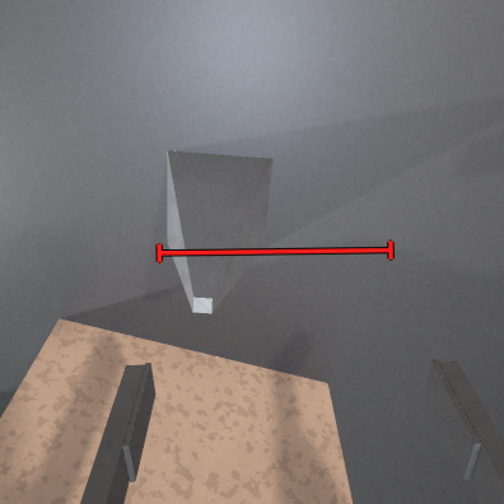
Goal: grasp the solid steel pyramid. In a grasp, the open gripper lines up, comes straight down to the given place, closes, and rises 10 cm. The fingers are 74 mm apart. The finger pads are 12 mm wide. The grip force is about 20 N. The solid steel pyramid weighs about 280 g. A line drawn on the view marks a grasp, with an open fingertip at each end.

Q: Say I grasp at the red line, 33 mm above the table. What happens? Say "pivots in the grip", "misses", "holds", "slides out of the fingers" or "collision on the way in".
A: holds
